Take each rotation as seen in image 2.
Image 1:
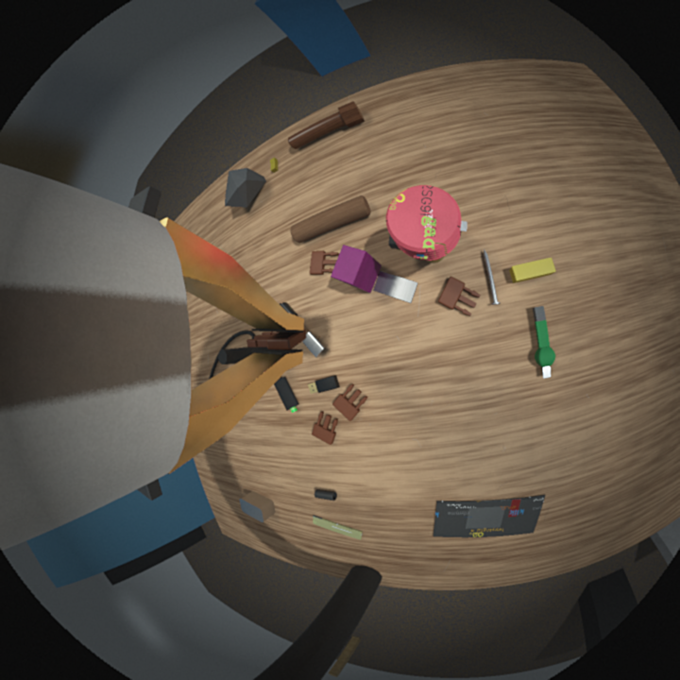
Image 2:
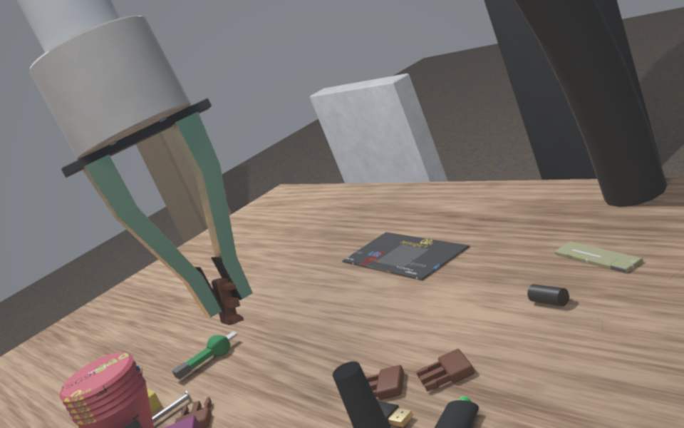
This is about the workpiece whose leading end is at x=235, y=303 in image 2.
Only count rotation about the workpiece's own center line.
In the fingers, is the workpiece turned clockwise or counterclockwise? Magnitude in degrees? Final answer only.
Clockwise, 14.7 degrees
